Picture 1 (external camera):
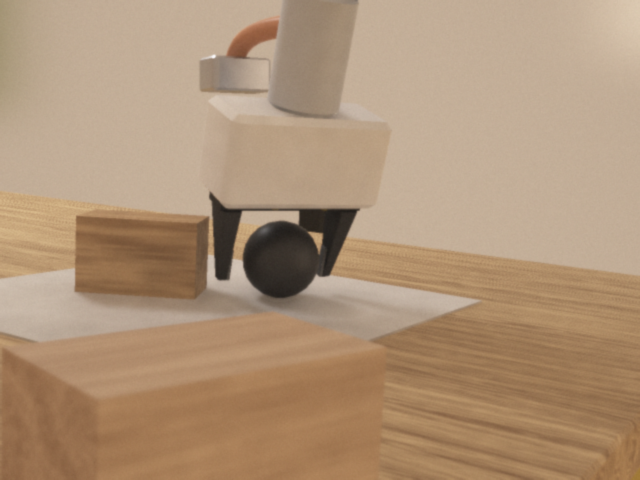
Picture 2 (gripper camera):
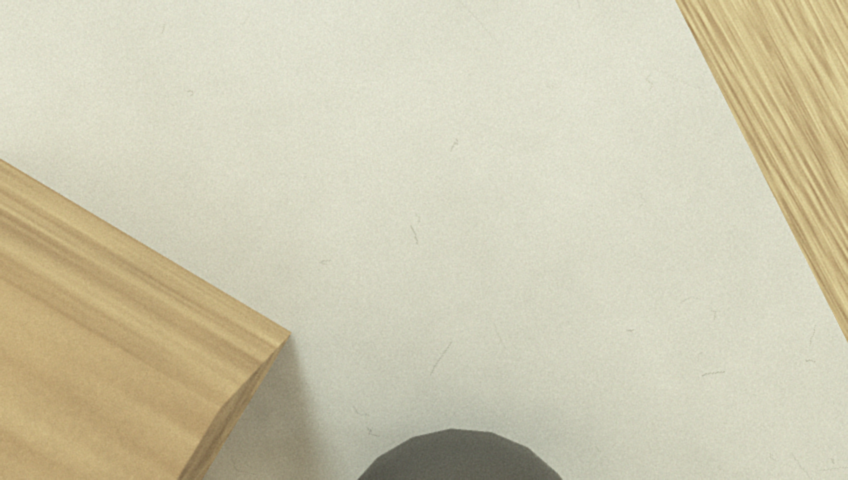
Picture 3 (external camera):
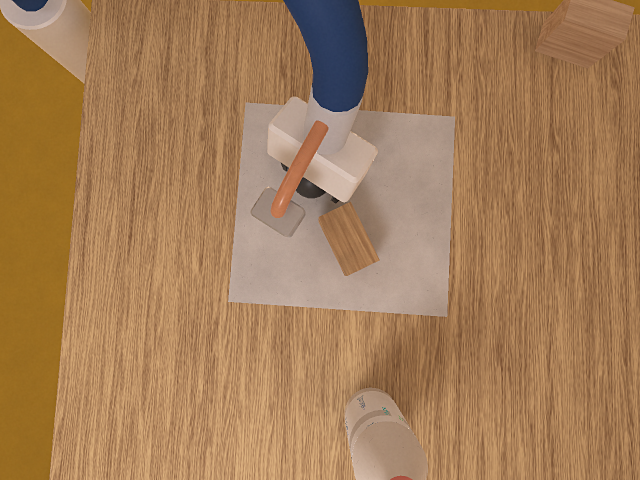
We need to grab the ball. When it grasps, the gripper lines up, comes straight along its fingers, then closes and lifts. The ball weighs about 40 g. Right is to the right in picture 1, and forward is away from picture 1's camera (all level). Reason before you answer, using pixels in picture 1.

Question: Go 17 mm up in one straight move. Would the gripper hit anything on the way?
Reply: Path of the gripper's tip: (273, 277) to (275, 251)
Height above the table: 12 mm to 29 mm
Nothing is in the way.
Answer: No
